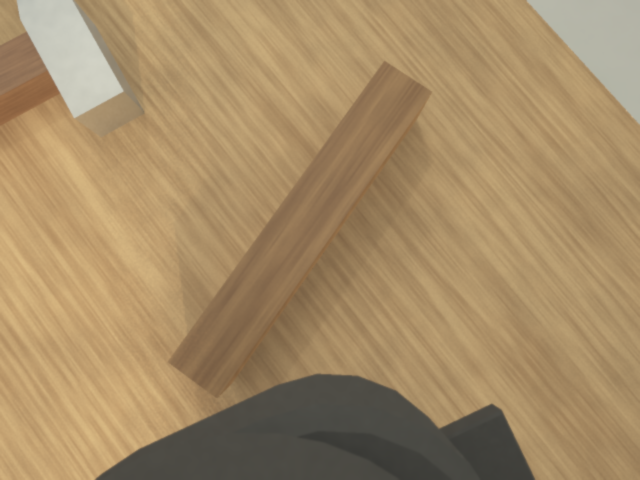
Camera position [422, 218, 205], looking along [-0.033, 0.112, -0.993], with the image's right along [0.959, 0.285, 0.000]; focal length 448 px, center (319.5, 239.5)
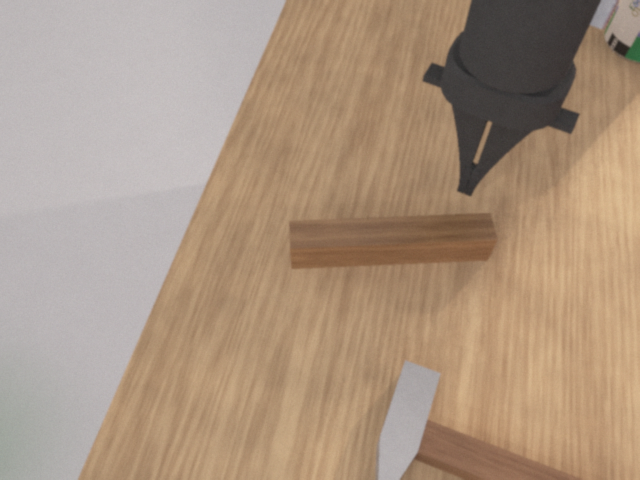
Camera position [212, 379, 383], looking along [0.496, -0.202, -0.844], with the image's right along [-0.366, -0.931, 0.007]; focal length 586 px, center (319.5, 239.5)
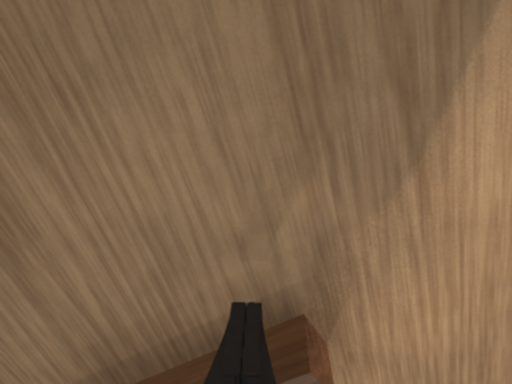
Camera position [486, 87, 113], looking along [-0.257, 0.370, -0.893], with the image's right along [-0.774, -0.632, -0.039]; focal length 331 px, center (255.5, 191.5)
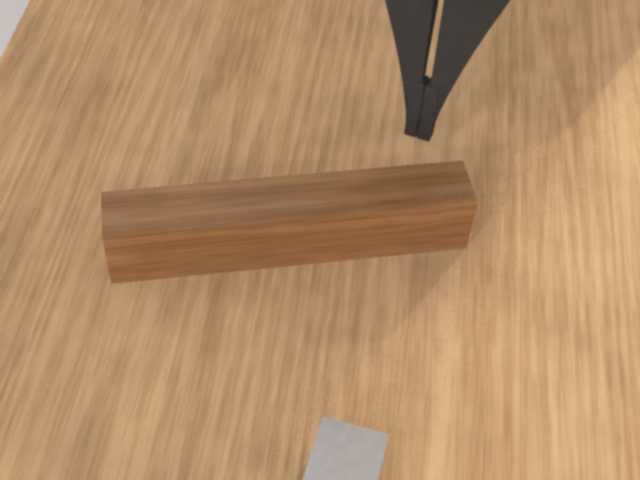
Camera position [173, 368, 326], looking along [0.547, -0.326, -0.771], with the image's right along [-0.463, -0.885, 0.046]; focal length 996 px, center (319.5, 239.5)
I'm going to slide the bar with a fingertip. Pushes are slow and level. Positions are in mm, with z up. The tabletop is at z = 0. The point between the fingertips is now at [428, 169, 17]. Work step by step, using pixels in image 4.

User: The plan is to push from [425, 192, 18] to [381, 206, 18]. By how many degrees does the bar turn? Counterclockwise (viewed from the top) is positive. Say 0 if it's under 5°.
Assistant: Center of mass: [289, 221]
Path: [378, 151] to [401, 233]
Looking along the push, its line passes 43 mm left of the center of mass.
Pushing on the left turns it clockwise.
Answer: -22
